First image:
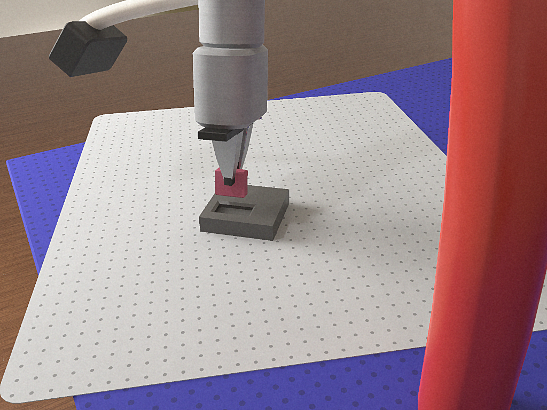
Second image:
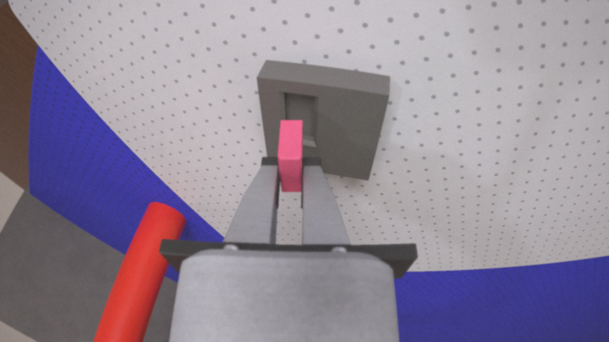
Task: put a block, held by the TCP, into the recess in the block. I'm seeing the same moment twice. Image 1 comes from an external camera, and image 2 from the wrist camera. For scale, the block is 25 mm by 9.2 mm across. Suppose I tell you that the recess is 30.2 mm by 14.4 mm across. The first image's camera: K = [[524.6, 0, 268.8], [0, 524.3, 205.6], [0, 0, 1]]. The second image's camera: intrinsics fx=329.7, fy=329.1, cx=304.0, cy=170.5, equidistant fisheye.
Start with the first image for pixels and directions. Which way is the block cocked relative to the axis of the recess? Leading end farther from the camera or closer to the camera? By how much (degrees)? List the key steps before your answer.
If it were straight, the block would be seen about 59° from end-on
It's seen about 70° from end-on
Its tail end leans 70 - 59 = 11° farther from the camera, so its leading end points closer to the camera
=> 11° closer
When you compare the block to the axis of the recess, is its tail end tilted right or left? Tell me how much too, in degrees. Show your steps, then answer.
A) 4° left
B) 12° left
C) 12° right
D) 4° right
Leading end at [231, 195]
10 mm back along its center line: [231, 183]
If it were straight, that would be at [230, 184]
The difference has a component of 0.9 px right
At about 1.23 px/mm, that's 0.9 / 1.23 = 0.7 mm
Its tail end leans asin(0.7 / 10) = 4° that way, so its leading end points left
=> D
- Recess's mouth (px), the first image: [233, 208]
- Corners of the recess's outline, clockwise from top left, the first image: [219, 201], [253, 205], [248, 214], [213, 210]
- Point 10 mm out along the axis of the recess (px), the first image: [232, 197]
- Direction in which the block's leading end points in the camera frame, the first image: [-0.02, 0.93, 0.36]
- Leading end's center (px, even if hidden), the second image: [292, 138]
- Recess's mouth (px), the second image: [298, 121]
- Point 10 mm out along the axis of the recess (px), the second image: [294, 135]
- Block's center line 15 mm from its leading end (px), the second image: [291, 164]
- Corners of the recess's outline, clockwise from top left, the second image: [282, 95], [313, 99], [312, 143], [285, 139]
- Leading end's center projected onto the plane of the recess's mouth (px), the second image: [298, 119]
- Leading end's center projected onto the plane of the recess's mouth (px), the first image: [232, 208]
